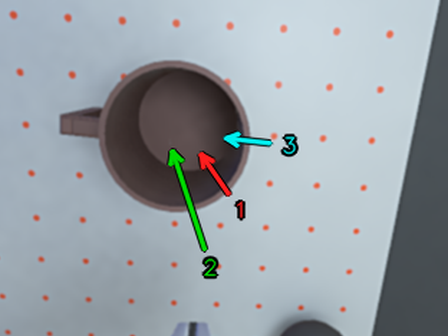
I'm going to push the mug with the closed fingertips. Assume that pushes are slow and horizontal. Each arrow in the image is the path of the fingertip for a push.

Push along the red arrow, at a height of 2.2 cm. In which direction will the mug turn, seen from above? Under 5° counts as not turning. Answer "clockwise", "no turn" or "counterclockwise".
no turn

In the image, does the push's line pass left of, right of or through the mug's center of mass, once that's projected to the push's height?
Through it

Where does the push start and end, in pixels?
From [228, 193] to [201, 154]
